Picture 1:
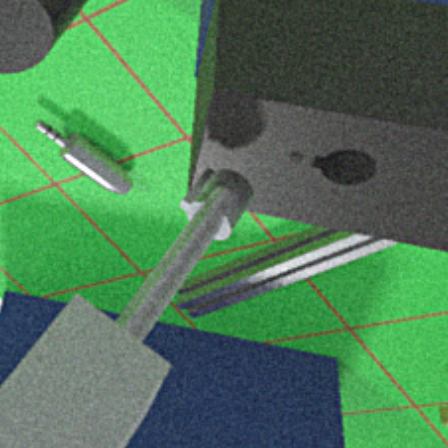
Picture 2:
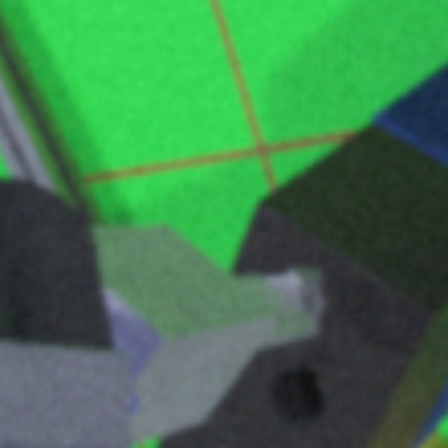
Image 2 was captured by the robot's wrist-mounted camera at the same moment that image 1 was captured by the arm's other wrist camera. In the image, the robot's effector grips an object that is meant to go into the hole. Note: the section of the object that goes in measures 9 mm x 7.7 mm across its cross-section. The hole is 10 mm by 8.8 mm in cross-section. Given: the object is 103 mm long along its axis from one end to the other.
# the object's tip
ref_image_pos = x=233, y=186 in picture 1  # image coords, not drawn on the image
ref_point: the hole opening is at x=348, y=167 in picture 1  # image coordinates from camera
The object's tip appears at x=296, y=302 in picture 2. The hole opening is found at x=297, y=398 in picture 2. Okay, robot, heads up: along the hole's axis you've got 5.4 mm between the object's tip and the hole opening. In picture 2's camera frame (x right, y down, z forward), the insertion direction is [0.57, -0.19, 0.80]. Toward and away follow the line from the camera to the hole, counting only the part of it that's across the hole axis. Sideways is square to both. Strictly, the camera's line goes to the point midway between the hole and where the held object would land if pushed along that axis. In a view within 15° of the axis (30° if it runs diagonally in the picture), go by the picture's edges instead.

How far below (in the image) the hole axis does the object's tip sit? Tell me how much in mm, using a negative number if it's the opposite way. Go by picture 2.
-9.9
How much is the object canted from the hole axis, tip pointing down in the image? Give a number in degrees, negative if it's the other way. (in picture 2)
+8
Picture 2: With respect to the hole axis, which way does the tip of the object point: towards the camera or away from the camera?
away
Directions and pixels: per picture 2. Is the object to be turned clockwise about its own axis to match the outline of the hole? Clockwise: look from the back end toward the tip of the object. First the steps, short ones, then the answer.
Across its tip, its midline runs from x=274, y=285 to x=318, y=320
Matched to the hole, that would run from x=272, y=287 to x=320, y=318
So it's rolled about 5° clockwise
Final answer: no
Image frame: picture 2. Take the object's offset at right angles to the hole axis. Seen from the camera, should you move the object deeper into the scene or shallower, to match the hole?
Deeper
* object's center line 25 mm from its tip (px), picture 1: x=160, y=287
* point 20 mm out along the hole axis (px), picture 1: x=361, y=268
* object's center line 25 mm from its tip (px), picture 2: x=229, y=315
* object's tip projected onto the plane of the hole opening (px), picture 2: x=316, y=286
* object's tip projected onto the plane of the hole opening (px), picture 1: x=233, y=162
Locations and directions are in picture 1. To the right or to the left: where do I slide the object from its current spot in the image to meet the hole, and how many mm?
To the right, 18.4 mm
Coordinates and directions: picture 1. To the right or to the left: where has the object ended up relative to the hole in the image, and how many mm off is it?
To the left, 18.4 mm
